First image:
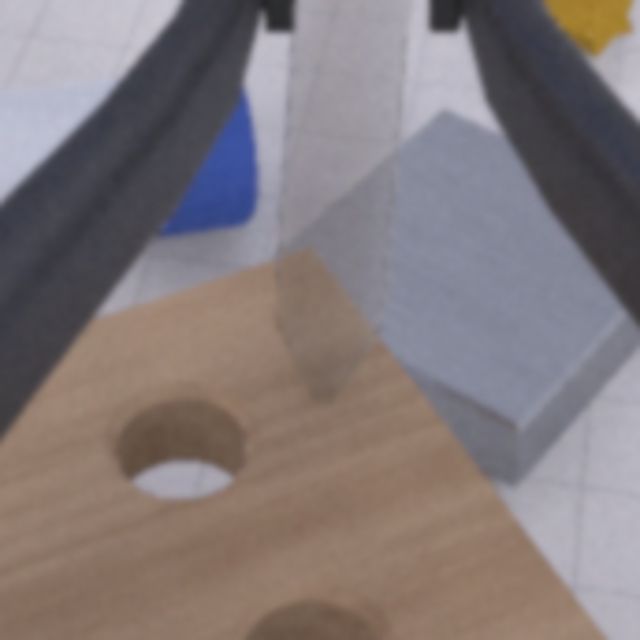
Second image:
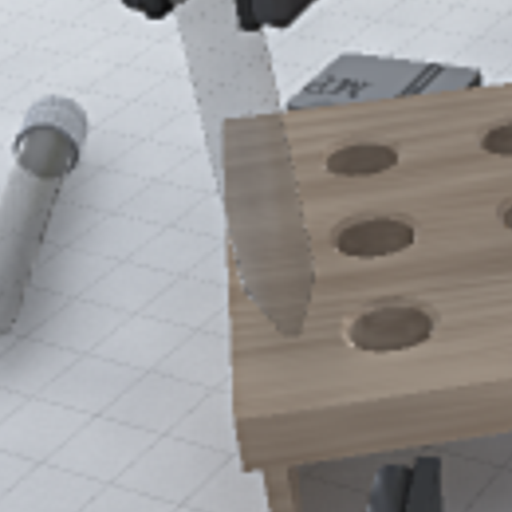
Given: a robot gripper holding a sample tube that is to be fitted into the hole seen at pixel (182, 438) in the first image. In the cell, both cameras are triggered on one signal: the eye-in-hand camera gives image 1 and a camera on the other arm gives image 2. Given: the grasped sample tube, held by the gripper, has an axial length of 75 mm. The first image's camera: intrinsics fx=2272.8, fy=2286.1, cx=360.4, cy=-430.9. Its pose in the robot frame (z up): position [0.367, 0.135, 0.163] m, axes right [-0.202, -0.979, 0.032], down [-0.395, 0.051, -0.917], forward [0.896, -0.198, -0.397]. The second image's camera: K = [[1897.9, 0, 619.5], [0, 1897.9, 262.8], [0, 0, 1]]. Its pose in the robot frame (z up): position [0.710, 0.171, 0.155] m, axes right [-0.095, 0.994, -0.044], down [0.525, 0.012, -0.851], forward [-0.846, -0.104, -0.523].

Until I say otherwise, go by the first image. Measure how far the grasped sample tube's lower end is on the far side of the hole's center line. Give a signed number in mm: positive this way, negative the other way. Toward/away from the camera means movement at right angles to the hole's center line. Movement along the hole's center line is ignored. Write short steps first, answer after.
The first image: tip at (322,394), hole at (182,438)
The second image: tip at (291,332), hole at (390,323)
Let g be the gap along the axis, d the offset away from the first image's camera, and s the offset to the right in the first image
s ≈ 11.6 mm
In the first image it looks 3.2 mm out along the axis: 0.72 g + 0.7 d - 0.03 s = 3.2
In the second image it looks 0.5 mm out along the axis: 0.84 g - 0.49 d + 0.23 s = 0.5
Solving: g = 0.2 mm, d = 4.8 mm
Answer: 4.8

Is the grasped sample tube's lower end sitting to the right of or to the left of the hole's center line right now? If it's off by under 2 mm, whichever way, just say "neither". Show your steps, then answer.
Tip at (322,394), hole at (182,438)
Gap along the axis ≈ 0.2 mm
Pushed straight in, it lands at (322,396)
Its miss has a component of 139.0 px to the right
Scale that way ≈ 11.95 px/mm
Offset = 139.0 / 11.95 = 11.6 mm
Answer: Right

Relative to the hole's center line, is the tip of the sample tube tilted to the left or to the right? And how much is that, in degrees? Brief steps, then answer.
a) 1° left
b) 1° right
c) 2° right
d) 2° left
Tip at (322,394)
30 mm back along its center line: (345,90)
If it were straight, that would be at (332,100)
The difference has a component of 13.7 px to the right
At about 12.52 px/mm, that's 13.7 / 12.52 = 1.1 mm
Its tail end leans asin(1.1 / 30) = 2° that way, so its tip points to the left
Answer: d

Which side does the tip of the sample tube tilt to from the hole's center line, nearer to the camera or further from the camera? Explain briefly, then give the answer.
If it were straight, the sample tube would be seen about 47° from end-on
It's seen about 49° from end-on
Its tail end leans 49 - 47 = 2° further from the camera, so its tip points nearer to the camera
Answer: Nearer

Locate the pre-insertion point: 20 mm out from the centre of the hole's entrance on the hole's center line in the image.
(182,243)

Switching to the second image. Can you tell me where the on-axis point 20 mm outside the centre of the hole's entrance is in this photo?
(372,187)

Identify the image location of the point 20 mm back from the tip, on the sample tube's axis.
(260,199)

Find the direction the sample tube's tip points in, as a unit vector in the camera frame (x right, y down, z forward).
[0.09, 0.83, 0.55]

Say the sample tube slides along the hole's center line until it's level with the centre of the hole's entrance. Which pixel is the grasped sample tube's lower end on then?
(291,333)
